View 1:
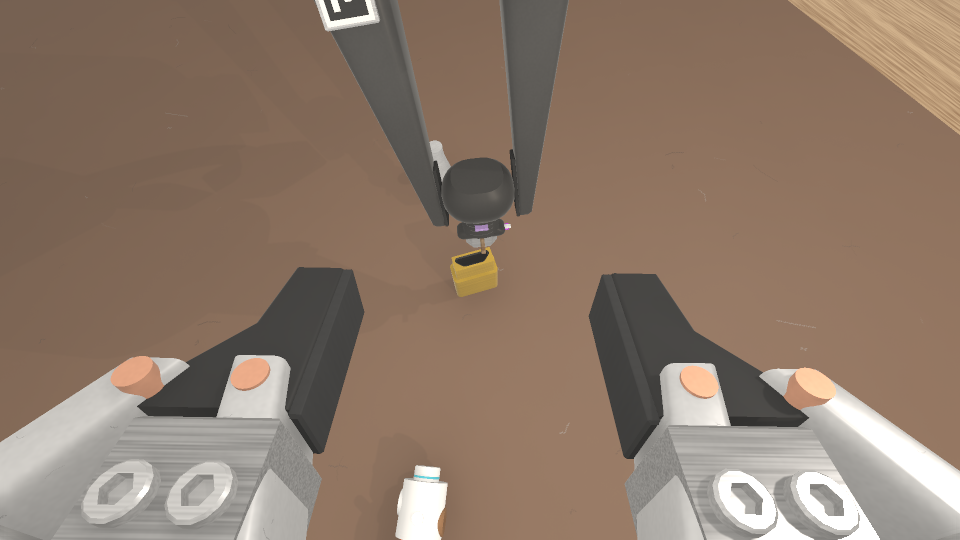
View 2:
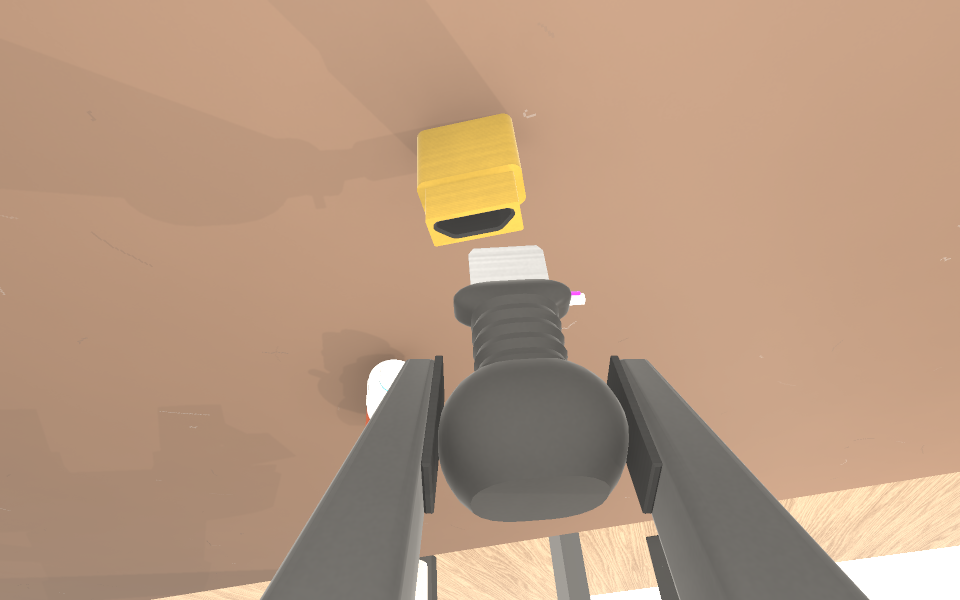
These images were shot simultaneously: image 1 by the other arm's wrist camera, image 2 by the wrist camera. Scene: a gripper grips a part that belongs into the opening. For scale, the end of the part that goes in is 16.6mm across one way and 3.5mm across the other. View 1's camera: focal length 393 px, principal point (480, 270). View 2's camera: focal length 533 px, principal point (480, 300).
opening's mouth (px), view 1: (472, 259)
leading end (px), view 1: (482, 244)
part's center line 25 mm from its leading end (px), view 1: (480, 217)
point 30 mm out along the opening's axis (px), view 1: (469, 231)
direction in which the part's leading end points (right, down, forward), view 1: [0.04, 0.45, 0.89]
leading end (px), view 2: (504, 251)
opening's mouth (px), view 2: (475, 224)
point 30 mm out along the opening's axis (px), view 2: (484, 324)
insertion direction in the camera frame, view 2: [-0.07, -0.78, 0.63]
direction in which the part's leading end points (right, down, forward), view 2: [-0.07, -0.76, 0.65]
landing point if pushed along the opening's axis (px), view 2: (499, 216)
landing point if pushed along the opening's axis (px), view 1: (482, 254)
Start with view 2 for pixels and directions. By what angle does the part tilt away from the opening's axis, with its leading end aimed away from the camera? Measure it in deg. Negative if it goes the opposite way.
1.3
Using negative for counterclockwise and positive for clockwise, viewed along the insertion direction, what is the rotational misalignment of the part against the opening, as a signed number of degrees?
+10.5°
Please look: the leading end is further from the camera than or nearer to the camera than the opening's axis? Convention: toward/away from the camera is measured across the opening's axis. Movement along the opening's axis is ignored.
nearer
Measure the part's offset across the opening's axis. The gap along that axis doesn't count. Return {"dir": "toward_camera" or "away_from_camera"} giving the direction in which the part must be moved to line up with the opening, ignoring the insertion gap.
{"dir": "away_from_camera"}
